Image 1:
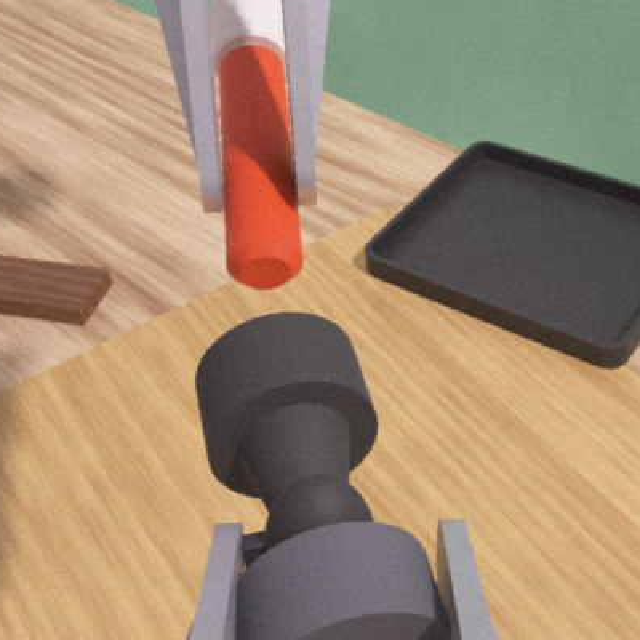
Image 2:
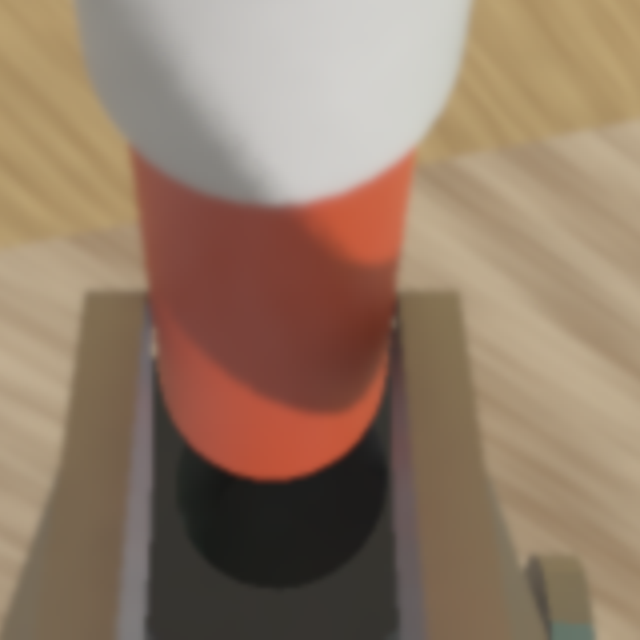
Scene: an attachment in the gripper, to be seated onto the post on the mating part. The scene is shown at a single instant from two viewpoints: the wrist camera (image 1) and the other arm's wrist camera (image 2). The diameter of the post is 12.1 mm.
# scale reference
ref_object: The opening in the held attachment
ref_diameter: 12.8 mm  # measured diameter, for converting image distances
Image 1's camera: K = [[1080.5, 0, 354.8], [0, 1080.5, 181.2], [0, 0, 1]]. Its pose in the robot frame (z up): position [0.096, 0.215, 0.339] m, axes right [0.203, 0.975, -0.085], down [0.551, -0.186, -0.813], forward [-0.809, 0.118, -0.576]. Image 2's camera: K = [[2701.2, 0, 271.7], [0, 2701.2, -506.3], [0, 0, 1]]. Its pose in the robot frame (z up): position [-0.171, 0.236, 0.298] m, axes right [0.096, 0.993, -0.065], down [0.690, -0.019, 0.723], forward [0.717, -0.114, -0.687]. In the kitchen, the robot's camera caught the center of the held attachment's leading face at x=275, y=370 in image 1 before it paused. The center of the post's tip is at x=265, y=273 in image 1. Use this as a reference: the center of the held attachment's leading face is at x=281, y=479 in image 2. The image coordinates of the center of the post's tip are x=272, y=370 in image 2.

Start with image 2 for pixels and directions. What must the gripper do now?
Tilt the attachment's back end 8 degrees to the left and 9 degrees toward the top of the picture, pivoting on its leading end. Move the attachment 0.5 mm to the left and 1.5 mm toward the top of the picture. Then slide it straight on.
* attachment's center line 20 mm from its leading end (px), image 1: x=304, y=483
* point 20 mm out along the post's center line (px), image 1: x=273, y=382
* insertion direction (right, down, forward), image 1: [-0.11, -0.71, 0.69]
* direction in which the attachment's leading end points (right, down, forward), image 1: [-0.24, -0.59, 0.77]
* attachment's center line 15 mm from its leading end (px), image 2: x=312, y=568
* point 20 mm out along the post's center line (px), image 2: x=272, y=457
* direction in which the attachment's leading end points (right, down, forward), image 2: [-0.13, -0.65, -0.75]
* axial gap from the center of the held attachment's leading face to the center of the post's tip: 19.0 mm
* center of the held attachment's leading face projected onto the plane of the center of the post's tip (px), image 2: x=282, y=398
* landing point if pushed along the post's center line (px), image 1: x=268, y=267
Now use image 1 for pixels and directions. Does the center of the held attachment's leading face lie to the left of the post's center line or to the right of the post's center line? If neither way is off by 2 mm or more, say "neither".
neither
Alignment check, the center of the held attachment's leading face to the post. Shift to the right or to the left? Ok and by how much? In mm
left, 0.5 mm
